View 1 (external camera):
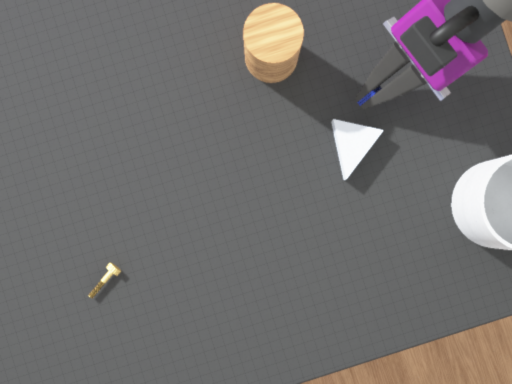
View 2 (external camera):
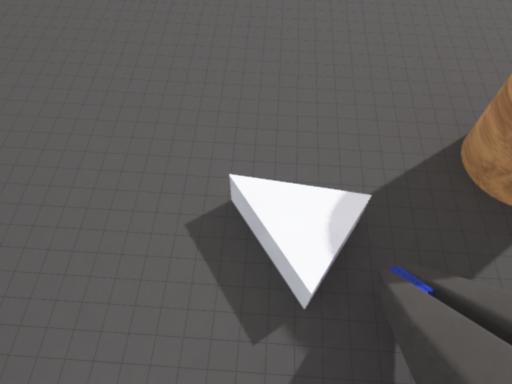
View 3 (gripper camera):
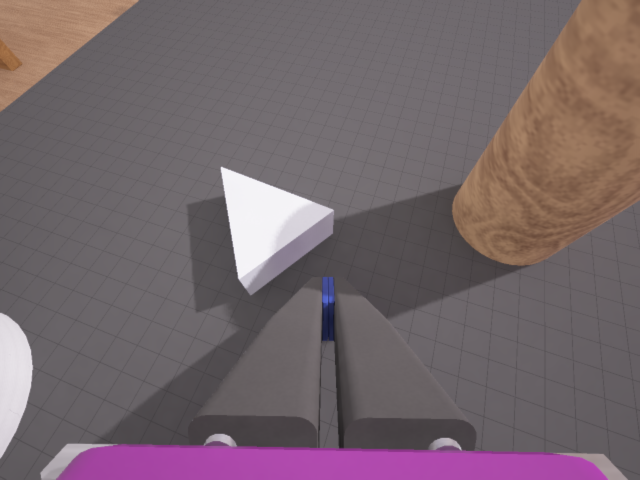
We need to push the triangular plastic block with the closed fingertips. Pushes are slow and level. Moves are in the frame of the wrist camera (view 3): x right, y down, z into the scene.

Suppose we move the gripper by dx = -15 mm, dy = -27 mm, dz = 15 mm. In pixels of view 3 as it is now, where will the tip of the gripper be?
[296, 232]

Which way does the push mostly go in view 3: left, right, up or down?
up

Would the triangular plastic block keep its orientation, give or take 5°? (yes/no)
no
